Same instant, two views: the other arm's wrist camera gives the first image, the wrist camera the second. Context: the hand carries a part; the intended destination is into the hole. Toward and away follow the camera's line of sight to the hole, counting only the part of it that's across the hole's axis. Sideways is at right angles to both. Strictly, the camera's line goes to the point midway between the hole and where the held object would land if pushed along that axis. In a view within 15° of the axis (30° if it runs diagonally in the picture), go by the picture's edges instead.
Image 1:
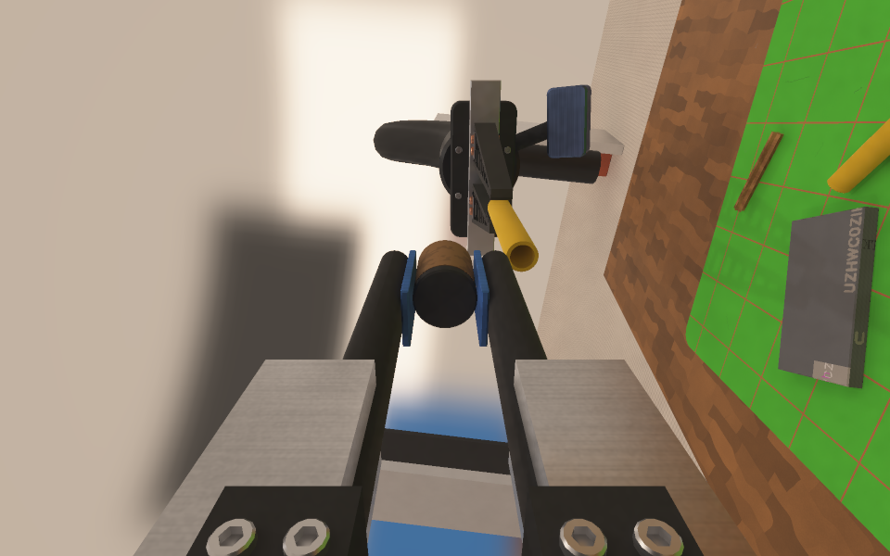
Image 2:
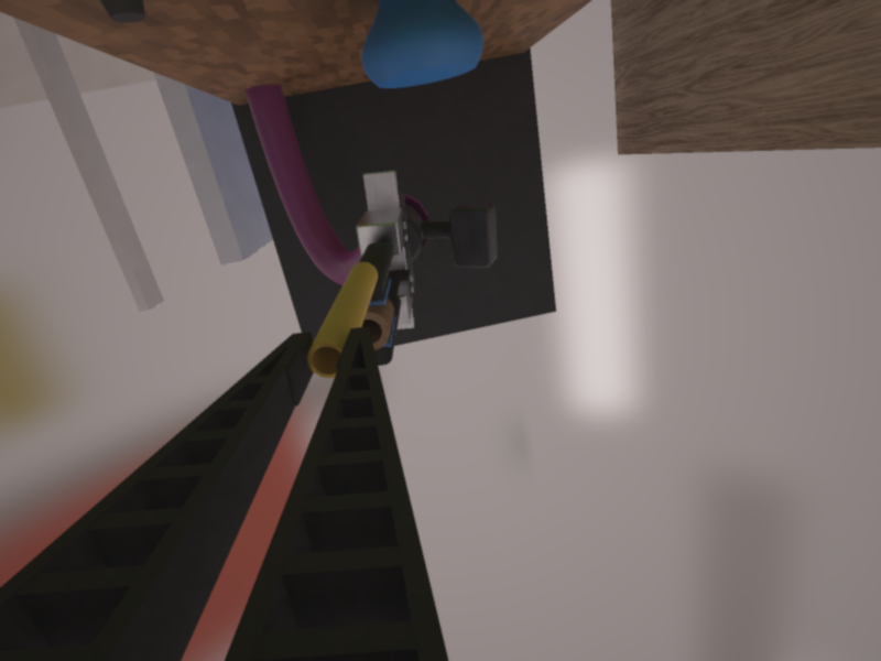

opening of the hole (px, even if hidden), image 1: [445, 266]
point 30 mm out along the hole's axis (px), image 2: [359, 362]
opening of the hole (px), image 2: [368, 331]
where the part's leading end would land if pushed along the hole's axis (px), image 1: [523, 259]
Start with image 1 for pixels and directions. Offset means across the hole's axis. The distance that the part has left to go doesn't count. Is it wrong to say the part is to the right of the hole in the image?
No
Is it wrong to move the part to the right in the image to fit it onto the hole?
Yes
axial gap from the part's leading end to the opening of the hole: 0.27 cm
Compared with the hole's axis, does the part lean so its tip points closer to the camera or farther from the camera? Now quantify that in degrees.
0.0 degrees
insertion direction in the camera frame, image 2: [-0.01, -0.41, 0.91]
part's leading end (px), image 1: [522, 256]
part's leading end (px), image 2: [364, 275]
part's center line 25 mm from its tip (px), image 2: [355, 295]
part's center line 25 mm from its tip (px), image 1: [512, 236]
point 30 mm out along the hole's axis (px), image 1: [445, 241]
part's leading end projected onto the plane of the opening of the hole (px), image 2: [364, 273]
